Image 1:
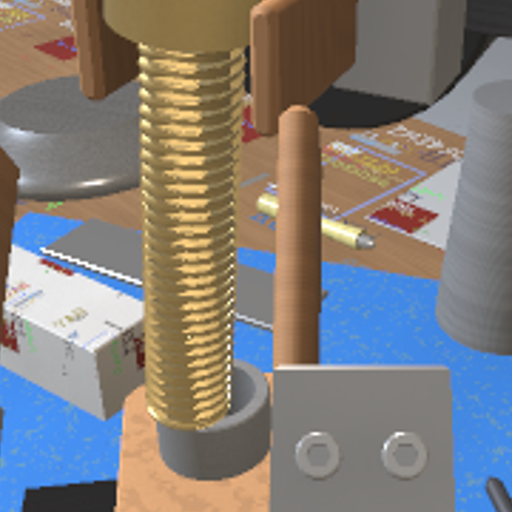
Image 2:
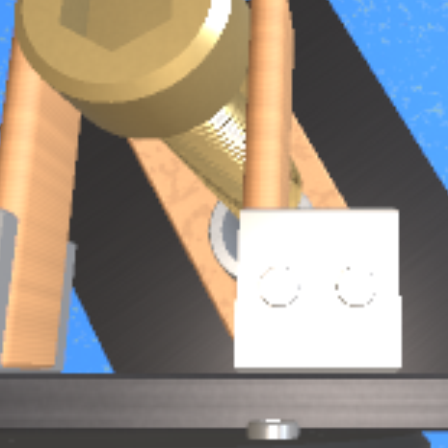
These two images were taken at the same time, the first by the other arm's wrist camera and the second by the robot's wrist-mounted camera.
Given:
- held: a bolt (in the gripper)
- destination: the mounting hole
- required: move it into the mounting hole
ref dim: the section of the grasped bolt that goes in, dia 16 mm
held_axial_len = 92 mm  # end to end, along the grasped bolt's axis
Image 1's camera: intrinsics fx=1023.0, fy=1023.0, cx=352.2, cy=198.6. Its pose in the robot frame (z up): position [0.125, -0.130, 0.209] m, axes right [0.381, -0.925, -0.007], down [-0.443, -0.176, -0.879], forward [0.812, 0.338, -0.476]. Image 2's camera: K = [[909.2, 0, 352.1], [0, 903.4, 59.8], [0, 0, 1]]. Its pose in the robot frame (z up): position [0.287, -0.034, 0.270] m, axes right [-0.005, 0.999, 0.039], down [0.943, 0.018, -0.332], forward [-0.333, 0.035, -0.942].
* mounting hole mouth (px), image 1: [211, 390]
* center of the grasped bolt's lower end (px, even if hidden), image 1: [189, 401]
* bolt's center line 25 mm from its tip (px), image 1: [189, 296]
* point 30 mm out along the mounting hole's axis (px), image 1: [199, 258]
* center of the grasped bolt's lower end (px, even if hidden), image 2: [265, 190]
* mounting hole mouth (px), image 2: [263, 228]
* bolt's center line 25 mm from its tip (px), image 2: [240, 157]
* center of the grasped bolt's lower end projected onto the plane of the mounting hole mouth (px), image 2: [266, 193]
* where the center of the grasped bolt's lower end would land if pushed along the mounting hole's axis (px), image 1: [190, 414]
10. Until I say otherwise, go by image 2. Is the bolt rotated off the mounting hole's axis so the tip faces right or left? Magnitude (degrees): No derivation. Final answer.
7.2° right
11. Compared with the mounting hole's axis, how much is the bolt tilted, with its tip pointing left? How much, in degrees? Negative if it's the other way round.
-7.2
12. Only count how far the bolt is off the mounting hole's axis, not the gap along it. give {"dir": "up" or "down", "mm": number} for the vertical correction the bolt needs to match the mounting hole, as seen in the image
{"dir": "down", "mm": 7}
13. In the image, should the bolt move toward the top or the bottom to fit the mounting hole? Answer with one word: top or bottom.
bottom
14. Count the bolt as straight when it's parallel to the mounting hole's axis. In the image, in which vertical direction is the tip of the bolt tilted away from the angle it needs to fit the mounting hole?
Down
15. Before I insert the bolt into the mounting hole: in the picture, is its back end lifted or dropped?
Lifted
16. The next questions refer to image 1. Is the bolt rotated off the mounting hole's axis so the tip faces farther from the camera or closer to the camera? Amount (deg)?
6.0° farther
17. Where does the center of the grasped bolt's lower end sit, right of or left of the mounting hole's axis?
left
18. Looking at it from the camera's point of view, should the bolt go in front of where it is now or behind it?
behind
